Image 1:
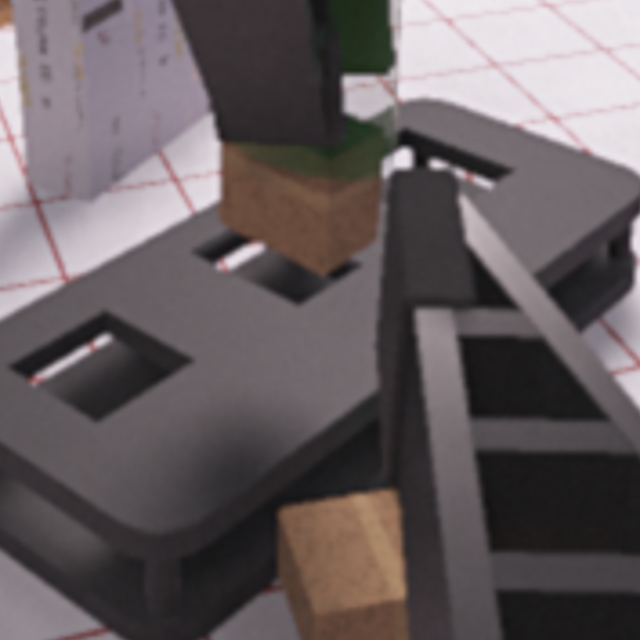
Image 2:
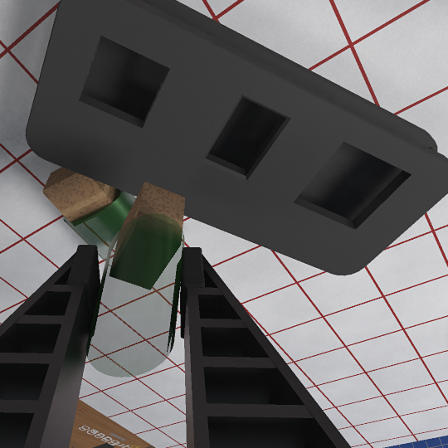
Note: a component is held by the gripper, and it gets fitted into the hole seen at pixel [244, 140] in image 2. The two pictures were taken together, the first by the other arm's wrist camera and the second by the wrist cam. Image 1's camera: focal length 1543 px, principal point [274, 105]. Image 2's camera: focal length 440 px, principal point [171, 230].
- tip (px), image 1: [297, 233]
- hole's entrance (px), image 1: [275, 258]
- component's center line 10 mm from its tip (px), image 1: [299, 179]
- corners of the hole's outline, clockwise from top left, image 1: [196, 251], [255, 218], [356, 265], [298, 302]
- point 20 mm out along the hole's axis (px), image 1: [275, 163]
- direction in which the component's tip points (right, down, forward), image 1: [-0.03, 0.88, 0.47]
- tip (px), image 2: [151, 212]
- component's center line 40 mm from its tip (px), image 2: [133, 317]
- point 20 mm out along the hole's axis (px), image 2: [248, 174]
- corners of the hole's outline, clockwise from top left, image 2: [242, 98], [286, 119], [245, 177], [205, 159]
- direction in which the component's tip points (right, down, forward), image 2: [0.08, -0.69, 0.72]
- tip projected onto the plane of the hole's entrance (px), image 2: [158, 169]
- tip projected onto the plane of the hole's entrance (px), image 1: [296, 360]
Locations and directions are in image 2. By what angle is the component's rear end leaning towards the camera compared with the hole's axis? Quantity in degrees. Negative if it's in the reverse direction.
-2
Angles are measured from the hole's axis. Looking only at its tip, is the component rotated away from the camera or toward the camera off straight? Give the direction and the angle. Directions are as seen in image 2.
Toward the camera, 2°
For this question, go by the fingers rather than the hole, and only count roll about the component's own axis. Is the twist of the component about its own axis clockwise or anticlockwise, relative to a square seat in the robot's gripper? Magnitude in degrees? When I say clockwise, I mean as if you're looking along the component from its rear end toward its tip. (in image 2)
clockwise, 23 degrees
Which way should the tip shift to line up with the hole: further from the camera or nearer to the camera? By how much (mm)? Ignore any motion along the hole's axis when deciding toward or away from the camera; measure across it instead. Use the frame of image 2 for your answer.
nearer, 12.0 mm
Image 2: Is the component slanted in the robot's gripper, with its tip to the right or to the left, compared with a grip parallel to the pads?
right
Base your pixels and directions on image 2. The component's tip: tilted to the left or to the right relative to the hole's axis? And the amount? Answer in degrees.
right, 1 degree
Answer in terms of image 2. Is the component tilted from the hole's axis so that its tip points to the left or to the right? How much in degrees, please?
right, 1 degree
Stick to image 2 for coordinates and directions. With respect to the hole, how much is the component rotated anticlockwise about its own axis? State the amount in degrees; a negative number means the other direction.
1
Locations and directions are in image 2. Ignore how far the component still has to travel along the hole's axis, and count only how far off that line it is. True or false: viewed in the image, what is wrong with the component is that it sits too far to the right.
False
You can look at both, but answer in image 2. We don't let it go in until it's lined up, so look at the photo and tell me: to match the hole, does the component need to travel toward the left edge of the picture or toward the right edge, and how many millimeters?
Toward the right edge, 29.7 mm
